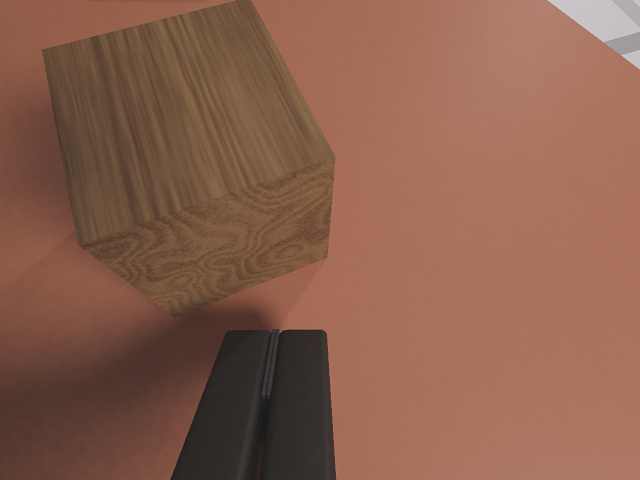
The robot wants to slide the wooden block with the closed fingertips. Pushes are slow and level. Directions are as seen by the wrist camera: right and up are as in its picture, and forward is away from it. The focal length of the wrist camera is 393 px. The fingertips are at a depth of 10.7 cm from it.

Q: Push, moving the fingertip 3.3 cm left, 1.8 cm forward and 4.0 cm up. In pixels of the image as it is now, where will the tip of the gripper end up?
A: (180, 214)

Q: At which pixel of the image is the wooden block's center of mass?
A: (208, 171)

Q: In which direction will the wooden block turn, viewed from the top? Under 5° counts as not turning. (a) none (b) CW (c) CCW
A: b

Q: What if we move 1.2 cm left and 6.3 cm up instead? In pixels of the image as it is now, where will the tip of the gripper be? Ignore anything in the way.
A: (233, 124)

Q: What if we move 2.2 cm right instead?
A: (355, 354)

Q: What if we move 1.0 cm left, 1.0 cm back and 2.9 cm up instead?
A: (234, 248)

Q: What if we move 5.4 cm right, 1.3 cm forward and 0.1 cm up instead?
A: (457, 338)
